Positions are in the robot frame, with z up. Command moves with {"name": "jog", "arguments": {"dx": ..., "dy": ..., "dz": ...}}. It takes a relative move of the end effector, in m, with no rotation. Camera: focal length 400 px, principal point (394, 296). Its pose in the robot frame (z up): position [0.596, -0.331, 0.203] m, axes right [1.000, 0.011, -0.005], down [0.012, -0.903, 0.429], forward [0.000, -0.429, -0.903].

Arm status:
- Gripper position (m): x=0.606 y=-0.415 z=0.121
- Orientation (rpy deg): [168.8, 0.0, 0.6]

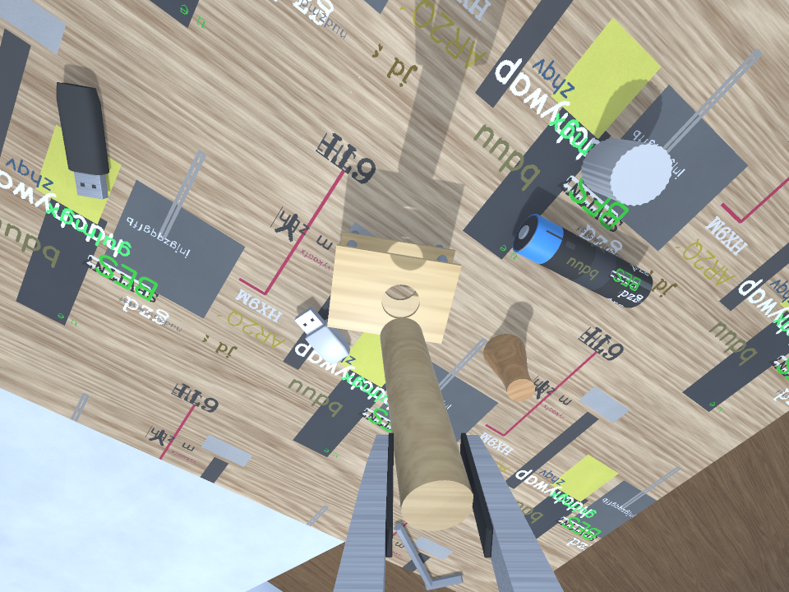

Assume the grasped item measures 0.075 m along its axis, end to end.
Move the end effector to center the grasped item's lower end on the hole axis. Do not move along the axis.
{"name": "jog", "arguments": {"dx": 0.000, "dy": 0.000, "dz": 0.000}}
